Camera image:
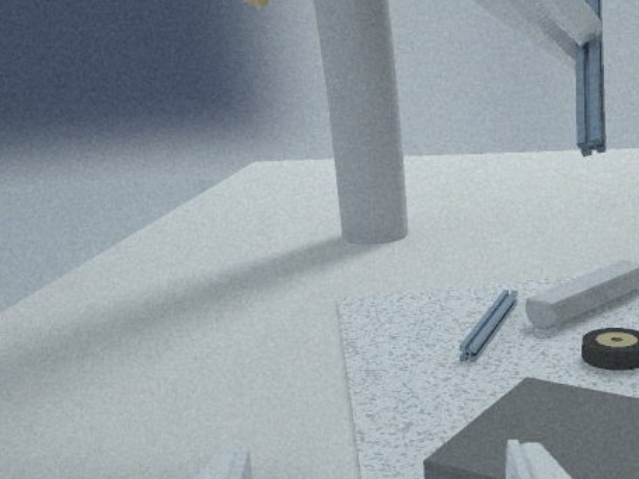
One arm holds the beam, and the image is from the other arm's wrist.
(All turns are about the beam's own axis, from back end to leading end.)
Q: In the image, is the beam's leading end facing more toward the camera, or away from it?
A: Toward
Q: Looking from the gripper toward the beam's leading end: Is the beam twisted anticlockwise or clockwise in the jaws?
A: Clockwise
